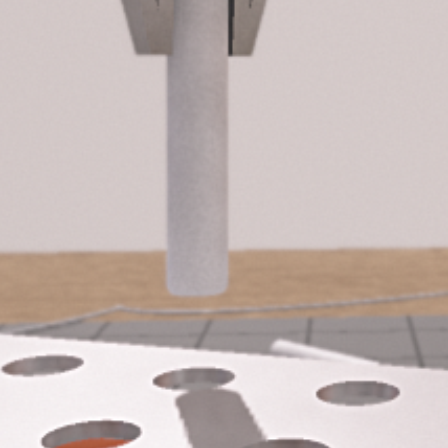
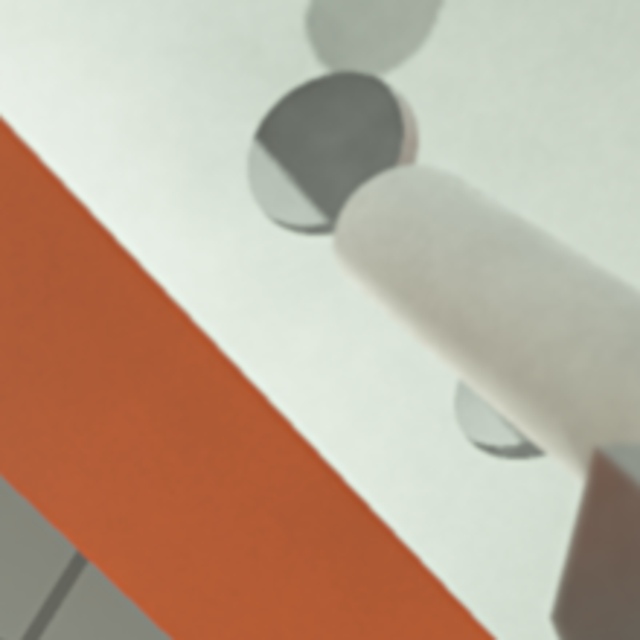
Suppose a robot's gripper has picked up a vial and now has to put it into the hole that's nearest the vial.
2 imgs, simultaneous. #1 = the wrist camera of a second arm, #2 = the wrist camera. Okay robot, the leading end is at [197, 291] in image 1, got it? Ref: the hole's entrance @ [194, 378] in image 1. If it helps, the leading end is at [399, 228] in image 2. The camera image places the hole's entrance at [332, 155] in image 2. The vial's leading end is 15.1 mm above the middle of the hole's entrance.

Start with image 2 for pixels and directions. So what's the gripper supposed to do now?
It's lined up and straight, so guide it straight in.
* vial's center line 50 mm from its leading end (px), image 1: [197, 4]
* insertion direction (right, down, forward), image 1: [-0.01, 1.00, 0.05]
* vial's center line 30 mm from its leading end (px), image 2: [630, 398]
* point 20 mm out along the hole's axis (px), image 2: [446, 235]
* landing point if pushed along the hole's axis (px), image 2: [318, 169]
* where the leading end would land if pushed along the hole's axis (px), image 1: [197, 376]
